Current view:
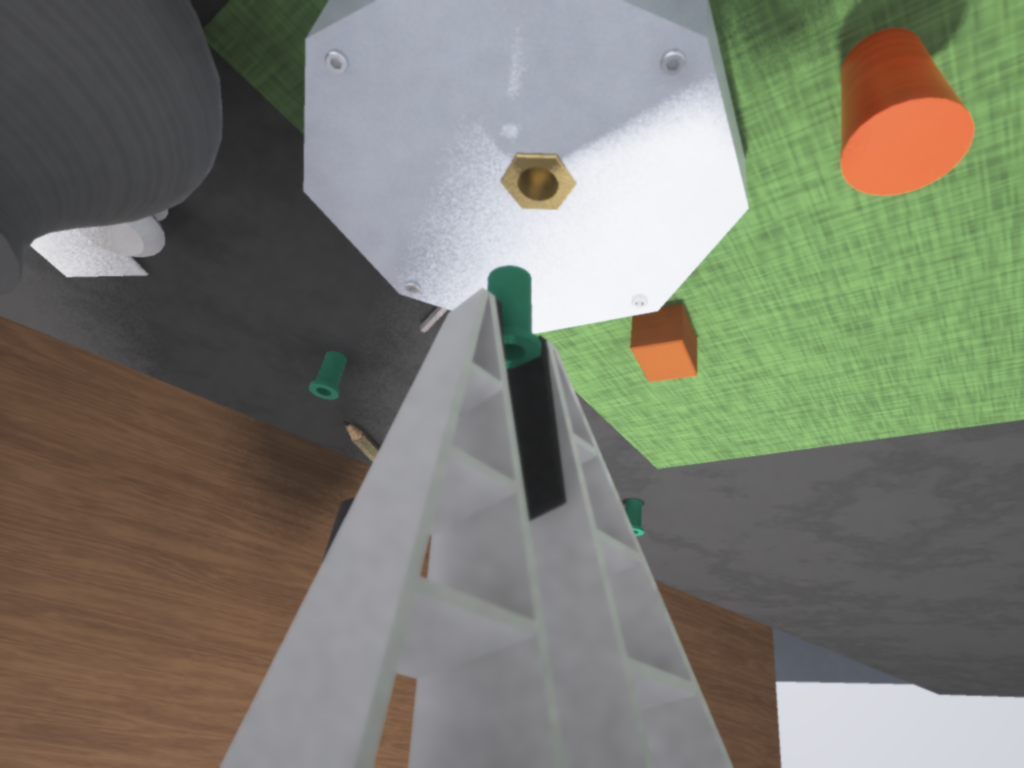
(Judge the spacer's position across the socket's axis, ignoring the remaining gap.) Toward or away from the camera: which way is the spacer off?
Toward the camera
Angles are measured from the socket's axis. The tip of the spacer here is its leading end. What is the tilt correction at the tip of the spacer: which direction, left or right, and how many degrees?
Right, 9°
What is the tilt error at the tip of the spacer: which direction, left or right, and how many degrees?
Left, 9°
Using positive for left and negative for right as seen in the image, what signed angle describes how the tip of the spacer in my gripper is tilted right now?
9°
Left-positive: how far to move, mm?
-2.2 mm
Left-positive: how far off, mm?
2.2 mm
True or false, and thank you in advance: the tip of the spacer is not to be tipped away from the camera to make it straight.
False
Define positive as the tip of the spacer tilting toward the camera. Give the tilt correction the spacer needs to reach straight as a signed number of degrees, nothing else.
-3
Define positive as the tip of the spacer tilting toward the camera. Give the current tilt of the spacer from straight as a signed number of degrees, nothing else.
3
